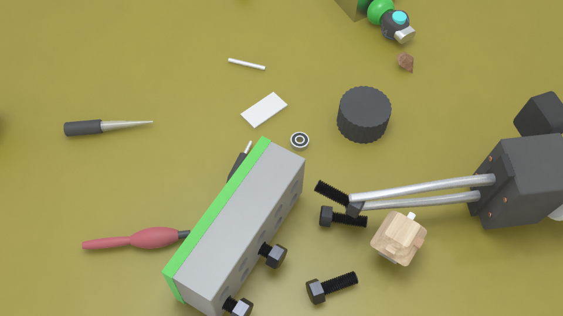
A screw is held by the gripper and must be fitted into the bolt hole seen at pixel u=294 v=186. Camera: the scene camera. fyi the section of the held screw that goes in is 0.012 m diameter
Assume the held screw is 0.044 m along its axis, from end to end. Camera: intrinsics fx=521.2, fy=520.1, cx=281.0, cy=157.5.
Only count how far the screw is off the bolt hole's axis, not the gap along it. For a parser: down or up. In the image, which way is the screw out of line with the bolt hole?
up
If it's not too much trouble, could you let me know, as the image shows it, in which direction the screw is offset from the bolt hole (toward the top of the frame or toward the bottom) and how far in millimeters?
Toward the top of the frame, 10.3 mm
